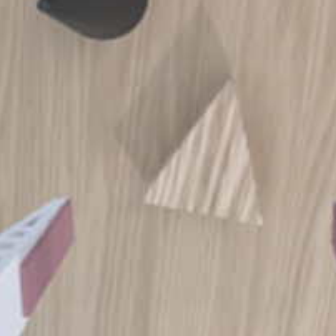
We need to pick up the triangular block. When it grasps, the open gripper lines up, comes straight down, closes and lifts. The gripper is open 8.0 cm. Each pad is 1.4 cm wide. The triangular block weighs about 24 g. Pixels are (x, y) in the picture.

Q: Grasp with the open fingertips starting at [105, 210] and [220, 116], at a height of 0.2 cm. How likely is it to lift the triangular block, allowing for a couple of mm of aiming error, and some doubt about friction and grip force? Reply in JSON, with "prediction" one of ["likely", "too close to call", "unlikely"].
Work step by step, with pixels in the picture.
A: Way in: a finger hits the triangular block at [228, 136].
Answer: {"prediction": "unlikely"}
